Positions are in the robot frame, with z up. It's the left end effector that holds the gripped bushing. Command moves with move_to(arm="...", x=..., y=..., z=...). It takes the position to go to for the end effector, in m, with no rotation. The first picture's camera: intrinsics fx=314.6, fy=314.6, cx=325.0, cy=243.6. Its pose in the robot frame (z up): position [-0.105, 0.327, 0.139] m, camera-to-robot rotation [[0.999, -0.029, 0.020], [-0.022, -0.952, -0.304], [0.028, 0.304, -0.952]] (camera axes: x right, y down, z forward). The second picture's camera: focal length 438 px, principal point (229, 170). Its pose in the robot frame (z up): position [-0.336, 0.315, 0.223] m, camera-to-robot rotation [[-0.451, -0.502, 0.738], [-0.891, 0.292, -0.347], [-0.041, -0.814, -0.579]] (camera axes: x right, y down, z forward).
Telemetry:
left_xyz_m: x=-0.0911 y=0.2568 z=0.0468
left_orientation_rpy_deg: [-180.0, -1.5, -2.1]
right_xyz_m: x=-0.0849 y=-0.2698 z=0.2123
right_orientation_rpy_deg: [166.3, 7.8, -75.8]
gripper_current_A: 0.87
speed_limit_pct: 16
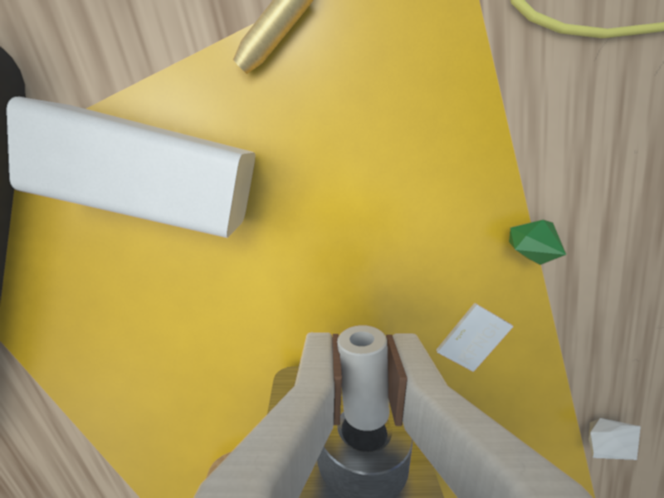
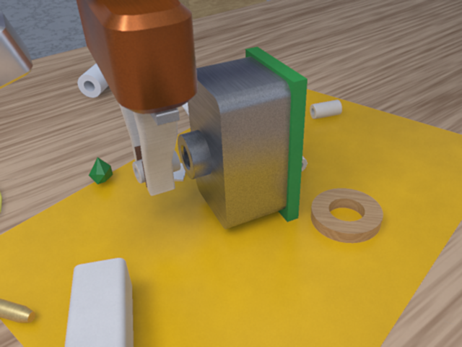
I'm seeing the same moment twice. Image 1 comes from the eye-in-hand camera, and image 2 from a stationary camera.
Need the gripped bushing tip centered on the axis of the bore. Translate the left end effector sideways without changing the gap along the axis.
move_to(arm="left", x=-0.0914, y=0.2568, z=0.0469)
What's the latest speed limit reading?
16%
